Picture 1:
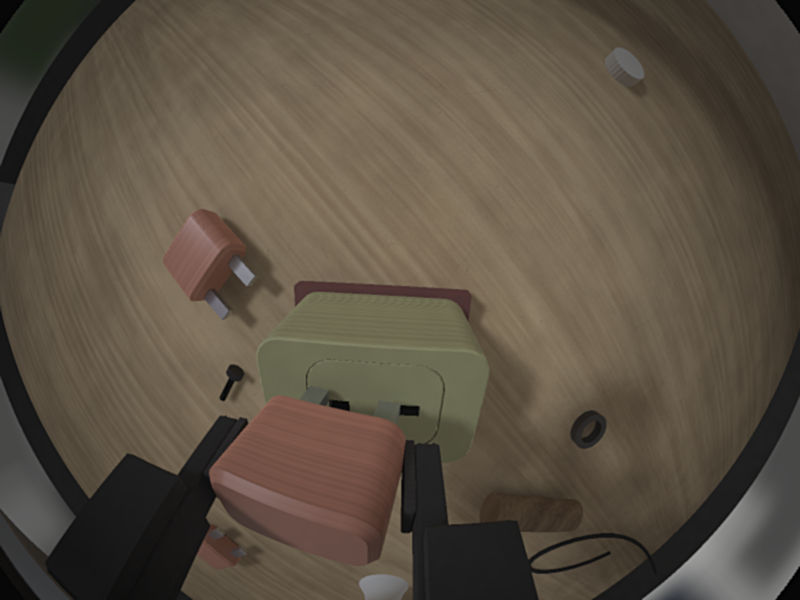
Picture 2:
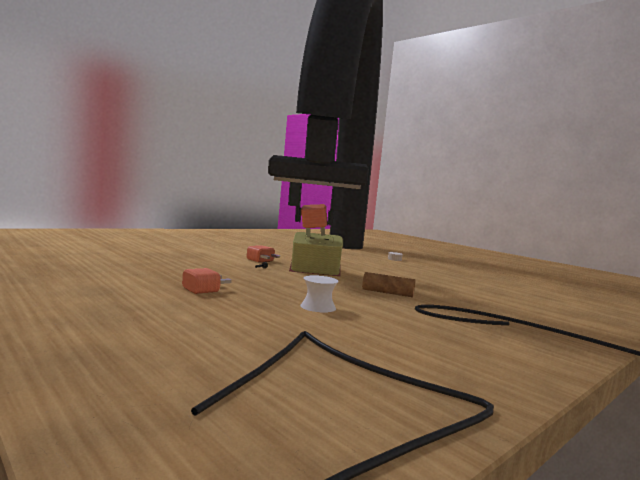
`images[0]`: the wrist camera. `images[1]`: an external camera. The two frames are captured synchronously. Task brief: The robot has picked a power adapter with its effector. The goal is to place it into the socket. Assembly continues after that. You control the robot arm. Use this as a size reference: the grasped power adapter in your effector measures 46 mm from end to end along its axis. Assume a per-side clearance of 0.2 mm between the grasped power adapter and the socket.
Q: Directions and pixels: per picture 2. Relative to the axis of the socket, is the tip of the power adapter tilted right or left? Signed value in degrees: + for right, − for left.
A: 9

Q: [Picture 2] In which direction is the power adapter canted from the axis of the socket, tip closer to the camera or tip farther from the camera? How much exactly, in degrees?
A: 0°

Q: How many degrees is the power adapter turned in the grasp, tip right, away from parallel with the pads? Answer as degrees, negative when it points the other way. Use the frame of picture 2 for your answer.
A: 9

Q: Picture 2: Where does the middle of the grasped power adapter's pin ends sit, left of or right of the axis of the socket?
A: left

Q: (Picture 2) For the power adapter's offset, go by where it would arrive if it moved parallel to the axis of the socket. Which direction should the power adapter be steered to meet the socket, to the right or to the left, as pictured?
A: It should be steered to the right.

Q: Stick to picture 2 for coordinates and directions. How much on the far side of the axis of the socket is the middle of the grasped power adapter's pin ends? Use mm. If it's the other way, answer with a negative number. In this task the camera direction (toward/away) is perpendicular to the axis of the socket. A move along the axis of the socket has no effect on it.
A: 5.0

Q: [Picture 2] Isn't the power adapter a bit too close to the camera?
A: No

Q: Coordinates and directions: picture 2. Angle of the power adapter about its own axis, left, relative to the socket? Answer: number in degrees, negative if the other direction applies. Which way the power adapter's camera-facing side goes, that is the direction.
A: 1
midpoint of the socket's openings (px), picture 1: (373, 408)
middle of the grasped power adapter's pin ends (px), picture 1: (353, 399)
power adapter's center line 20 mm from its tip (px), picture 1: (330, 445)
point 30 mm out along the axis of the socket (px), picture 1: (363, 485)
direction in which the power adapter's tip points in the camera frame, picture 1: [0.17, -0.31, 0.93]
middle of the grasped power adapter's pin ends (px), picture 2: (315, 235)
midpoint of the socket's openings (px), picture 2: (319, 238)
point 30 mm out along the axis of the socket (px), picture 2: (321, 219)
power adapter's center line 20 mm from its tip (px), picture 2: (314, 223)
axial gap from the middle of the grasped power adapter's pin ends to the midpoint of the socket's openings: 2.3 mm
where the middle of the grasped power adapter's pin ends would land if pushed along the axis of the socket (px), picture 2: (315, 237)
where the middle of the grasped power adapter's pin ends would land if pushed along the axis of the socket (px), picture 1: (355, 394)
